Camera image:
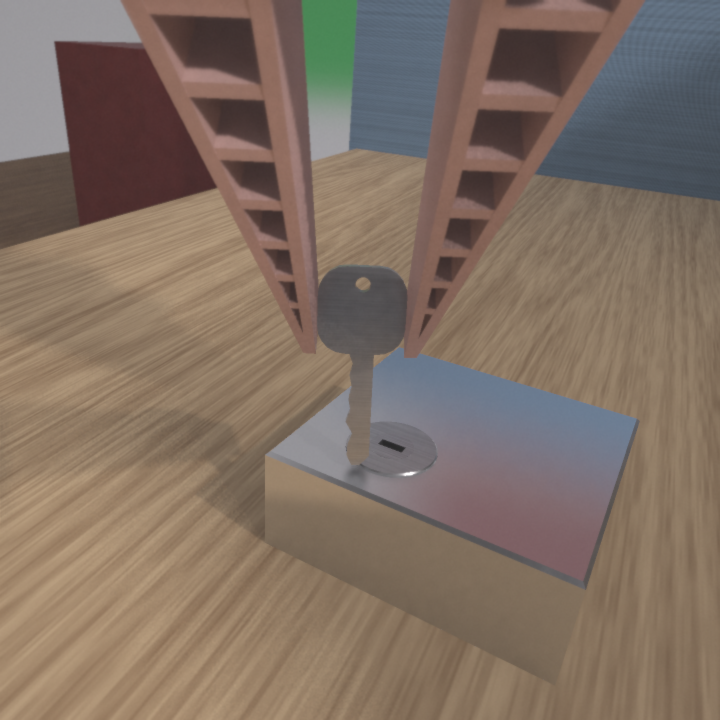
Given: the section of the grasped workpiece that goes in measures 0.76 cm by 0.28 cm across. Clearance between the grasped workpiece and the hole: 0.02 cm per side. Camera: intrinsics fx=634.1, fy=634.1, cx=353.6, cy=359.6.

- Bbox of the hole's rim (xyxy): [378, 439, 405, 452]
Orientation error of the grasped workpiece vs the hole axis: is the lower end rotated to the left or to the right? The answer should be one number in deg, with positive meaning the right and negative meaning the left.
2
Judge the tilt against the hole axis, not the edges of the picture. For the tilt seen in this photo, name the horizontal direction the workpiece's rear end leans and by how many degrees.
Left, 2°
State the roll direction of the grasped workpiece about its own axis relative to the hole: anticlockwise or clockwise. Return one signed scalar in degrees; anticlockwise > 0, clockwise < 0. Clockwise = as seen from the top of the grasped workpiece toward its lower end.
28
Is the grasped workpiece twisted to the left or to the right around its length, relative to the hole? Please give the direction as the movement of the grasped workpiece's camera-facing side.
Right
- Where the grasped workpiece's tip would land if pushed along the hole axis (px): (355, 464)
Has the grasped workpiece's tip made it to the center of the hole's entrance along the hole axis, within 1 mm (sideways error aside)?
Yes
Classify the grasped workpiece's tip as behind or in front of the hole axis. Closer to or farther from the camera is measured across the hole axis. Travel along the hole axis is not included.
In front
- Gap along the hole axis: 0 mm
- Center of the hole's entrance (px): (391, 445)
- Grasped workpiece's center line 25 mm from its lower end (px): (358, 380)
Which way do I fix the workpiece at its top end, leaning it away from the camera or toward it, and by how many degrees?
Toward the camera, 11°
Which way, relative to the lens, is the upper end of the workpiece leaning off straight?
Away from the lens
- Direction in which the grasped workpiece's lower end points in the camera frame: [-0.04, 0.96, 0.28]
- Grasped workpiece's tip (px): (355, 462)
